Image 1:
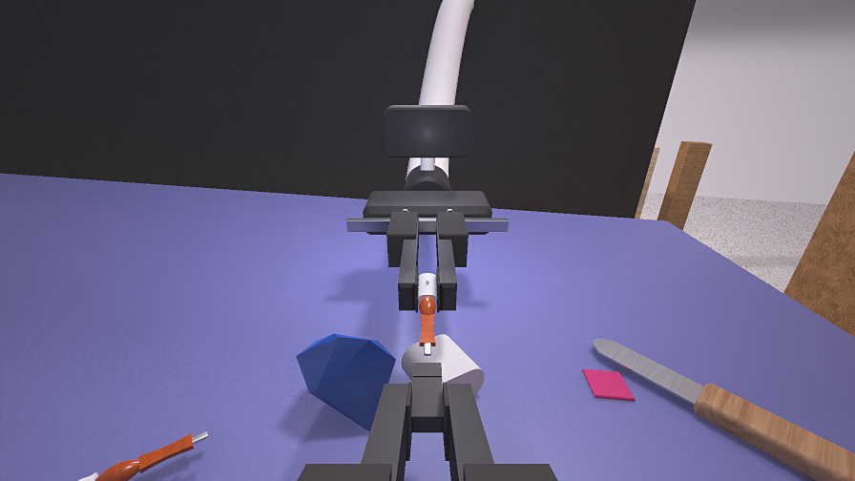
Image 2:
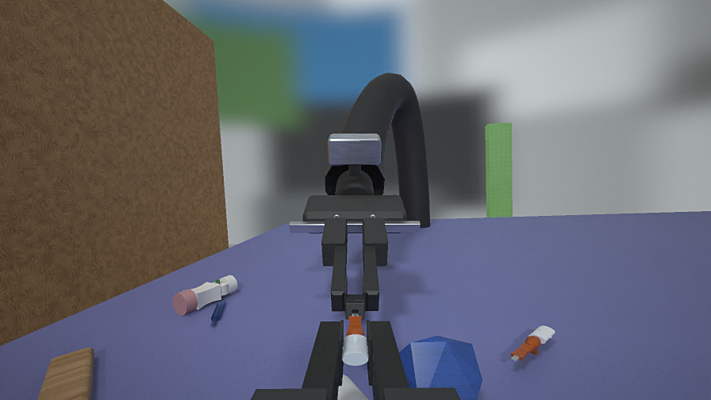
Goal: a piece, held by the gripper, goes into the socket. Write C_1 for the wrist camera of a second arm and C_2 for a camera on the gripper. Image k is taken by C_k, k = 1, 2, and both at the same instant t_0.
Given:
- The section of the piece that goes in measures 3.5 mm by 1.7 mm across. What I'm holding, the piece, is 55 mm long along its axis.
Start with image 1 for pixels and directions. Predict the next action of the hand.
It's lined up and straight, so slide it straight in.
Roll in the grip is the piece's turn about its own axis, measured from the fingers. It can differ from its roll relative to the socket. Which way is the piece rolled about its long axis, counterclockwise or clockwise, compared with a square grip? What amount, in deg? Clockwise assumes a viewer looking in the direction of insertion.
Unclear from this view: somewhere between 27 degrees clockwise and 11 degrees counterclockwise. A closer look or another angle would help.
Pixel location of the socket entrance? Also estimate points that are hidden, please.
x=427, y=369
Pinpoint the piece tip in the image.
x=427, y=354
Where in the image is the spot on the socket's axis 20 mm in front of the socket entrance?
x=427, y=333
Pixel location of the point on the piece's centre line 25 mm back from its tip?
x=427, y=313
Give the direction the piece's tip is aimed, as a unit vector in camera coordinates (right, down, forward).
[0.00, 0.52, -0.85]
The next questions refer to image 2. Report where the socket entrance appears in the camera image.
x=355, y=311
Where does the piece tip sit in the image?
x=355, y=315
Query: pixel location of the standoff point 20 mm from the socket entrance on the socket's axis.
x=355, y=322
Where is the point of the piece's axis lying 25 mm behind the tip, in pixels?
x=355, y=330
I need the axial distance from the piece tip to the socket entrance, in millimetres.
8
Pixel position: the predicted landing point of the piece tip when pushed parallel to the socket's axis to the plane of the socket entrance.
x=355, y=311
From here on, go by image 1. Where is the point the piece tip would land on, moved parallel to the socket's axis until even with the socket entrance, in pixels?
x=427, y=369
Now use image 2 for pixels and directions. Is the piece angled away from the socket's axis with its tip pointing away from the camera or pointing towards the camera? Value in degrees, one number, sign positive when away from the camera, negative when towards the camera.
0
